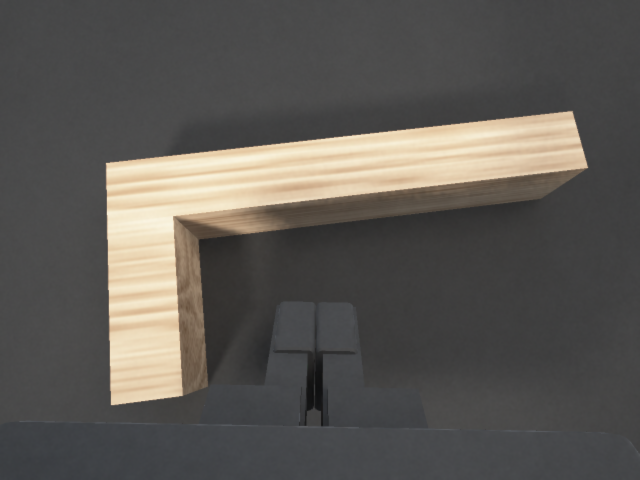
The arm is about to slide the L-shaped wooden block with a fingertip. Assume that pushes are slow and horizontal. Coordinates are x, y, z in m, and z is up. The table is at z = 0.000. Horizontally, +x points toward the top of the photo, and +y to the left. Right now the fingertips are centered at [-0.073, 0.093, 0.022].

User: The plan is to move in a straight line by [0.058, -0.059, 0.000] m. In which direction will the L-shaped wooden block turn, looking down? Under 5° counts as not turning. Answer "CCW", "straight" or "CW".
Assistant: CCW
